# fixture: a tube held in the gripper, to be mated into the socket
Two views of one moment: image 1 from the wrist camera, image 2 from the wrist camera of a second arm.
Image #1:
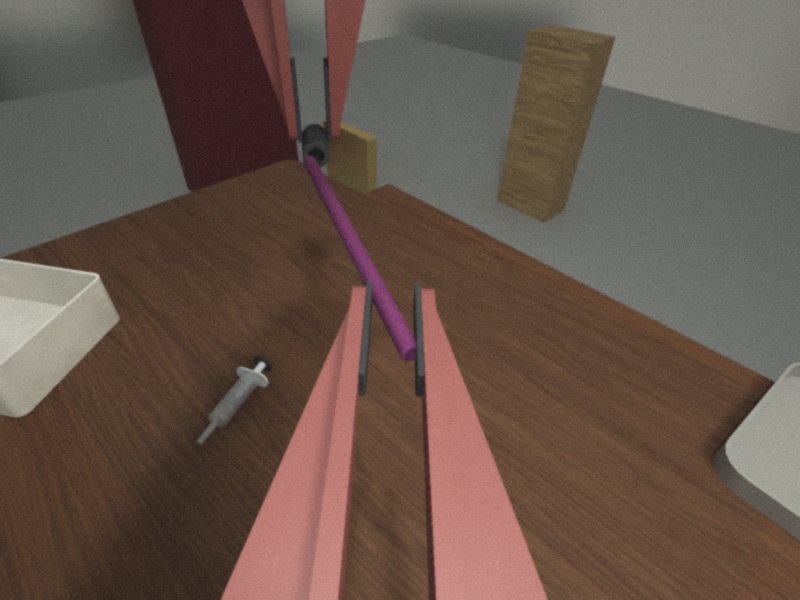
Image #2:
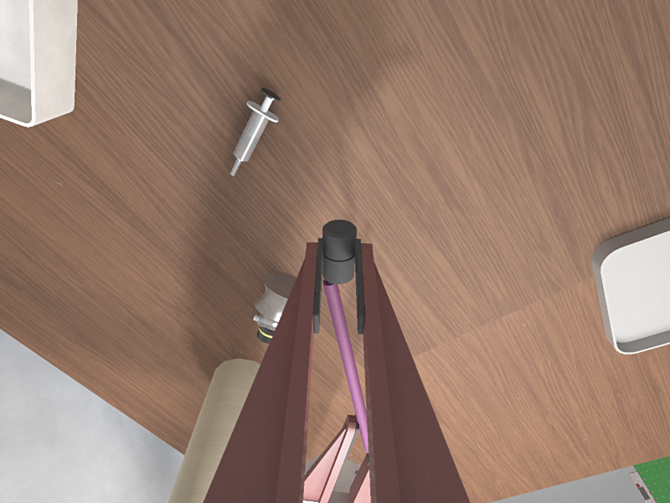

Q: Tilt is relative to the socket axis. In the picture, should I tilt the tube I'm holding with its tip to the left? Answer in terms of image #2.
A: No
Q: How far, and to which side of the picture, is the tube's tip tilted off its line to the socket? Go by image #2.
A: 12° to the left
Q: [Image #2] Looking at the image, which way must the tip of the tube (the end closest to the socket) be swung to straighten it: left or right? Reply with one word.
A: right
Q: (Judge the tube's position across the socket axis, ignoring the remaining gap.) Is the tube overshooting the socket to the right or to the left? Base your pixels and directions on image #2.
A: left
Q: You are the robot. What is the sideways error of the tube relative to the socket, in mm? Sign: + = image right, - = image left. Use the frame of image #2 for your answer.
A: -3.7 mm
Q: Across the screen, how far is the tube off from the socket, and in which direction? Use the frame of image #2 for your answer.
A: 3.7 mm to the left
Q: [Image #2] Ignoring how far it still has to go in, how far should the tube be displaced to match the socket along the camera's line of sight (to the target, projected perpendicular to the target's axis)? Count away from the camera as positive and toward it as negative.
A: -0.9 mm
